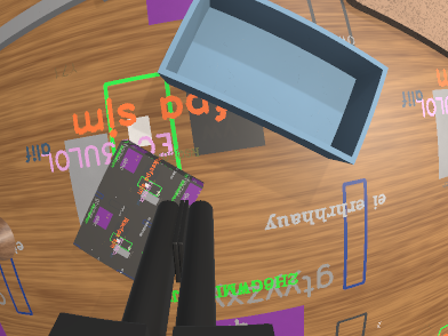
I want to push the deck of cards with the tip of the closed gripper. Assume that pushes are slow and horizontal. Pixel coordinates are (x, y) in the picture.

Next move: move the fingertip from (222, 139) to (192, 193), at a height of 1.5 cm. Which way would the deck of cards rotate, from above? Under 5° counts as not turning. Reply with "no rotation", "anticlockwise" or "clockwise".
clockwise

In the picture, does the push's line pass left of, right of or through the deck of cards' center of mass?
Right of it

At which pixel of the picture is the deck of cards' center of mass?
(135, 215)
